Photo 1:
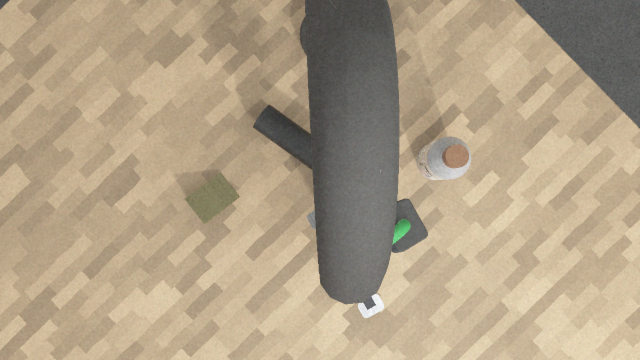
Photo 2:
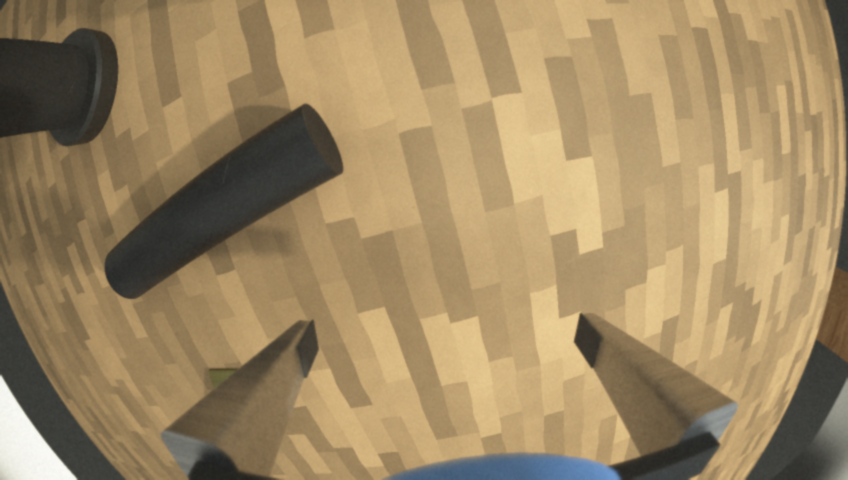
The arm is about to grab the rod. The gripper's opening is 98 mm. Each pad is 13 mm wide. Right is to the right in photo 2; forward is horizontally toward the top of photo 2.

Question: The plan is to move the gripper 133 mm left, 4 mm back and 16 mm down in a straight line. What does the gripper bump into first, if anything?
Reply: Nothing
